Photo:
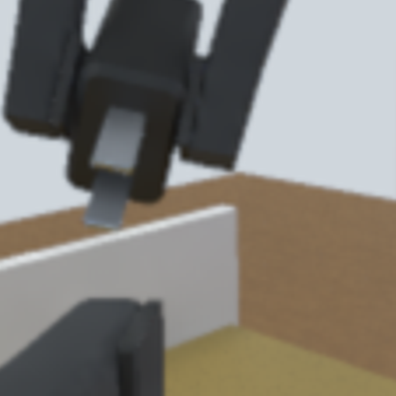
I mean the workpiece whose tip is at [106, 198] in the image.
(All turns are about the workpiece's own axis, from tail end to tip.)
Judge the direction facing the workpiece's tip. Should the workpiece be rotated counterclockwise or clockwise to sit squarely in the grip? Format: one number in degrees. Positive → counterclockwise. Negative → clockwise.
5.2
